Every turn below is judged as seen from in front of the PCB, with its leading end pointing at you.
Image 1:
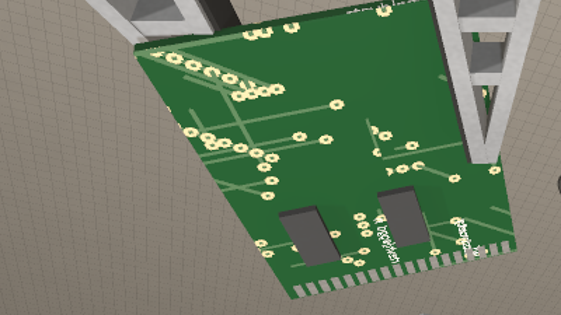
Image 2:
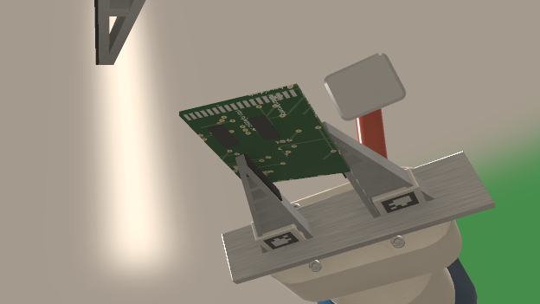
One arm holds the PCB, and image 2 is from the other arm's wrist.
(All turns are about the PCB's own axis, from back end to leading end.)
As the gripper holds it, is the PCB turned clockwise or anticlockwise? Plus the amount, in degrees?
14° clockwise
